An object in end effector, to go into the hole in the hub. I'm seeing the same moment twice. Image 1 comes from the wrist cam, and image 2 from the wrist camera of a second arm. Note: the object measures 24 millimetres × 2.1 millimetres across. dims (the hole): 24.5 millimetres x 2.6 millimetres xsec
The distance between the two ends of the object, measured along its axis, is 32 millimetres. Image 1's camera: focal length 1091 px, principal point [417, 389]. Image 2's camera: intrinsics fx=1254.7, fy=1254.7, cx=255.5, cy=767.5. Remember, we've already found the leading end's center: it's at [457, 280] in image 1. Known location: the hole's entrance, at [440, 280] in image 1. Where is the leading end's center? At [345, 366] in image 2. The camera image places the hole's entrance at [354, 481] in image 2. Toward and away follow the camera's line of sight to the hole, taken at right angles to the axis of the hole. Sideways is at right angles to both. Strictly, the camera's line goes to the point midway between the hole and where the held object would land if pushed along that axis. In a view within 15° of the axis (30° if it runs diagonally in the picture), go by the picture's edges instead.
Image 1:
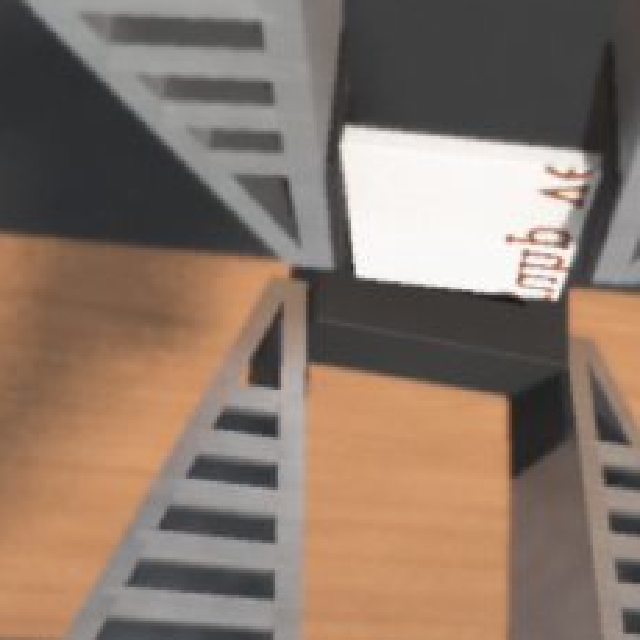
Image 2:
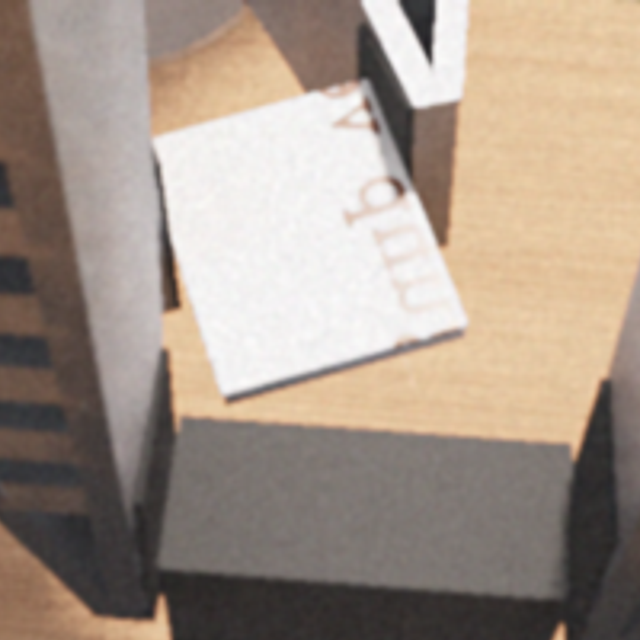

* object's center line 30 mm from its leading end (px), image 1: [470, 159]
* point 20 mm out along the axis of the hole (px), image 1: [508, 215]
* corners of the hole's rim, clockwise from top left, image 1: [351, 252], [525, 288], [525, 306], [350, 270]
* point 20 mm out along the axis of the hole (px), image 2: [367, 315]
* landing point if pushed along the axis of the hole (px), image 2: [338, 453]
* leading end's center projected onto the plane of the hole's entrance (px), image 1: [426, 308]

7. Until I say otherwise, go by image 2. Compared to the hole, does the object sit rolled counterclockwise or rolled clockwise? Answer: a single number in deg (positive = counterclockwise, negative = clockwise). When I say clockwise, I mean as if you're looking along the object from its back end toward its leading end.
-3.8

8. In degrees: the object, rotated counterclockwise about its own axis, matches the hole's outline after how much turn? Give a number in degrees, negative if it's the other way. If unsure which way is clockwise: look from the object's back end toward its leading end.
3.8

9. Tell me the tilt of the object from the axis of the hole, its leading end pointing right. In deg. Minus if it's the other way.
21.1

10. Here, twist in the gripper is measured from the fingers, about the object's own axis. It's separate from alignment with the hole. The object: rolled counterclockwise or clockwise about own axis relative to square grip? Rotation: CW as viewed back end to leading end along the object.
clockwise

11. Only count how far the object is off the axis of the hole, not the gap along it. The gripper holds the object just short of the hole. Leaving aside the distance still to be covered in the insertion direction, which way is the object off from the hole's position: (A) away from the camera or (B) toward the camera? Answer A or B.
B

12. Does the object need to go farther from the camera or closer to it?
Farther from the camera, by 4.4 mm.
